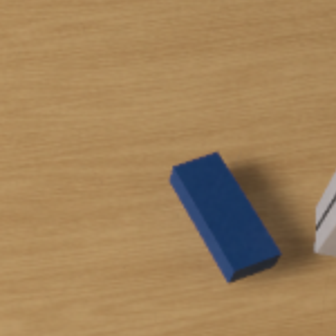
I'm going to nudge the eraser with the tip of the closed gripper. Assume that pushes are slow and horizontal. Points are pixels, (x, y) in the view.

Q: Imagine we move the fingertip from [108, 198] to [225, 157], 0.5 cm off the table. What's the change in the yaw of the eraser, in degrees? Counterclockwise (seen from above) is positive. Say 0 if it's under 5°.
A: -55

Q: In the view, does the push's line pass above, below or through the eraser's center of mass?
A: Above it

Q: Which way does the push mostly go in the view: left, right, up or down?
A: right
